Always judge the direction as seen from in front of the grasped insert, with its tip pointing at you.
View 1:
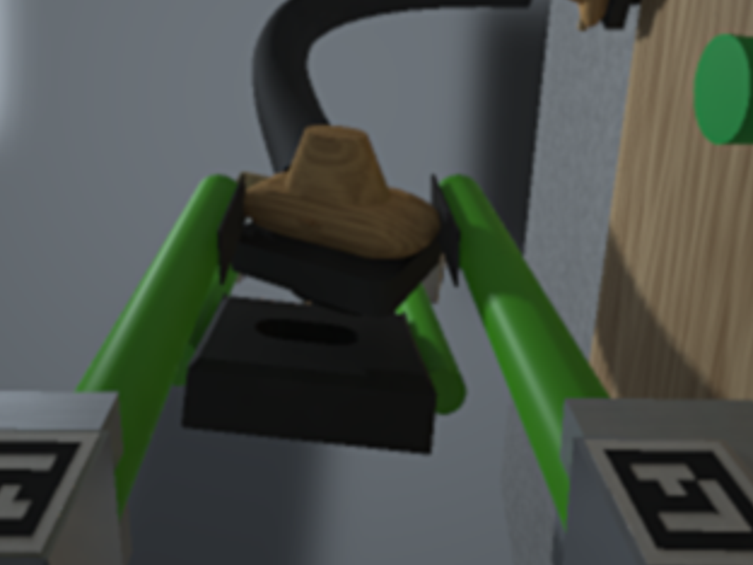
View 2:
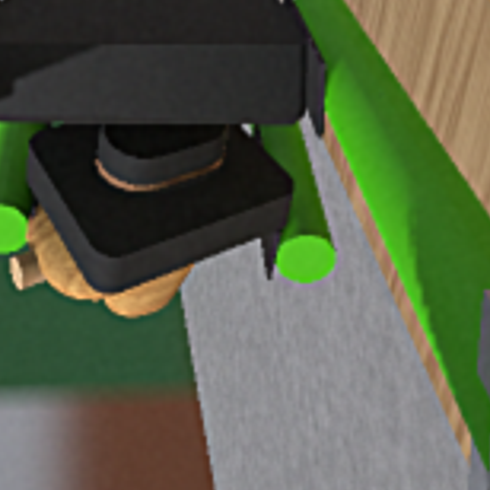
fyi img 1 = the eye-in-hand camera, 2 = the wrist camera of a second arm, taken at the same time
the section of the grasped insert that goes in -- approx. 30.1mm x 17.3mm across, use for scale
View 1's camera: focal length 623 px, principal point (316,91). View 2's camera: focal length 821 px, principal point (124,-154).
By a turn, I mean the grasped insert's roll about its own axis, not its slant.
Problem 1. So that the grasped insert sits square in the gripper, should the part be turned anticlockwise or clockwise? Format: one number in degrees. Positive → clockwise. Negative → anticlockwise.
+30
